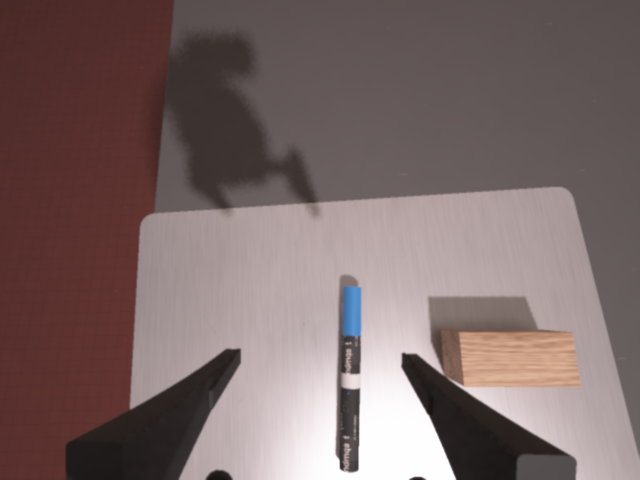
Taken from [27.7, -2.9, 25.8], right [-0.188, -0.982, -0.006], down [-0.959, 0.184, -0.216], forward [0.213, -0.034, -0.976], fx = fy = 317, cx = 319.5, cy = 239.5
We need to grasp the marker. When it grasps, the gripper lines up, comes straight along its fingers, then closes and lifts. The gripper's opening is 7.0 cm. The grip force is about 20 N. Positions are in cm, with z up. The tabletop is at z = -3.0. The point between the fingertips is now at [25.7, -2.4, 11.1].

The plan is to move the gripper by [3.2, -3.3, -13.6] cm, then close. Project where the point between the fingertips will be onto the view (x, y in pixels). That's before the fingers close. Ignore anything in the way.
[350, 289]

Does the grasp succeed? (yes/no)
yes

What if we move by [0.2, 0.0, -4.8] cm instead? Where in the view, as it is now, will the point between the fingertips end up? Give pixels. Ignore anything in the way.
[320, 342]

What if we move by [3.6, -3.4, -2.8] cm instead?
[369, 270]
